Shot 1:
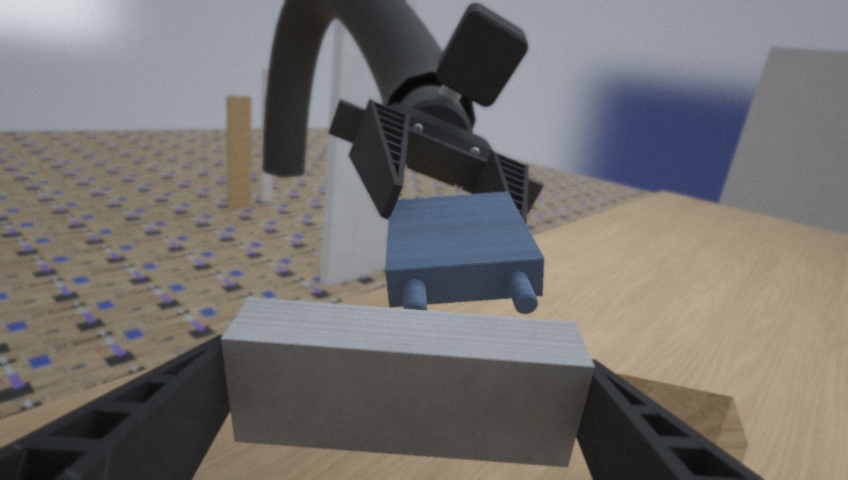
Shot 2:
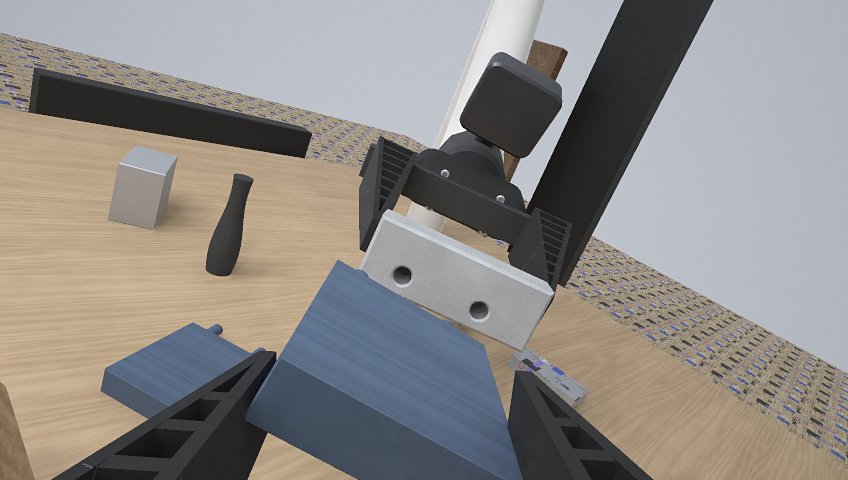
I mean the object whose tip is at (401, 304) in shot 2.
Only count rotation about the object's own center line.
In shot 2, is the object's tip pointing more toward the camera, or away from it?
away
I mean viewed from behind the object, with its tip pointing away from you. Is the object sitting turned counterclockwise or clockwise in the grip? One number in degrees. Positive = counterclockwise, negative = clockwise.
-27
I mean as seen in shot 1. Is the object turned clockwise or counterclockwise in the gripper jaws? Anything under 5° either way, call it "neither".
counterclockwise
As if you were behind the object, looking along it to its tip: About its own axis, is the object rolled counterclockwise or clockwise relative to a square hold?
clockwise
